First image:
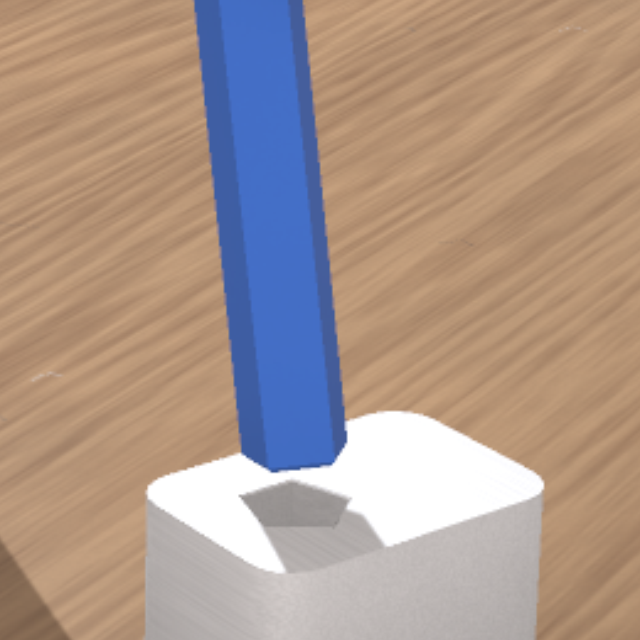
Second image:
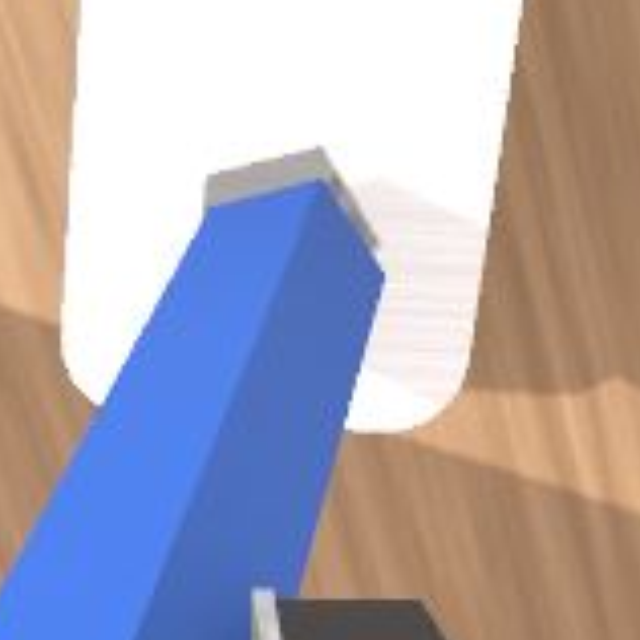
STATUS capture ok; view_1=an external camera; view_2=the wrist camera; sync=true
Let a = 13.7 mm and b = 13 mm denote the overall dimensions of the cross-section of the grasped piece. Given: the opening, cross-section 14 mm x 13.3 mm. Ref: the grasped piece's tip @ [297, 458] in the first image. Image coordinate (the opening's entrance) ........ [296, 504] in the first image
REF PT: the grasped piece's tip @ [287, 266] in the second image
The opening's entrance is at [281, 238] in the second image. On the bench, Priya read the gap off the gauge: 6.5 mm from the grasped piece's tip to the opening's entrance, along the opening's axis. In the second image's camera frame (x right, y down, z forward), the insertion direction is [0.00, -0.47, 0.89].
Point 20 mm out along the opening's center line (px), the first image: [300, 359]
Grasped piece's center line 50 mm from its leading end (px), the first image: [257, 72]
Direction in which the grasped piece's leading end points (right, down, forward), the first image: [0.11, 0.99, 0.11]
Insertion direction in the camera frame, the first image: [-0.01, 0.96, 0.27]
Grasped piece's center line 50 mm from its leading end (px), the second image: [178, 536]
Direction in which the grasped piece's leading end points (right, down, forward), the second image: [0.19, -0.45, 0.87]
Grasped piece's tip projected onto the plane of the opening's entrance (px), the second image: [281, 240]
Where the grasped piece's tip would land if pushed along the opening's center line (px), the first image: [295, 504]
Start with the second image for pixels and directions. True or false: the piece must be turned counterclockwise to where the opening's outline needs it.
False
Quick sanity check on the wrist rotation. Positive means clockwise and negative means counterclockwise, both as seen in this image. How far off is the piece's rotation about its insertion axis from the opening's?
-4°
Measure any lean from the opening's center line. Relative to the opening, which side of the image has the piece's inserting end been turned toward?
Right
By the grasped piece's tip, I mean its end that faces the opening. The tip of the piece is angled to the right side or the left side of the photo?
It is angled to the right side.
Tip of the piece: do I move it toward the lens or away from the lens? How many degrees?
Toward the lens, 3°
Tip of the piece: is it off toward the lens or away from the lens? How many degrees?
Away from the lens, 3°
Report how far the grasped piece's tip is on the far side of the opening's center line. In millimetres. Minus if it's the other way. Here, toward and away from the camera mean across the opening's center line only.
0.1
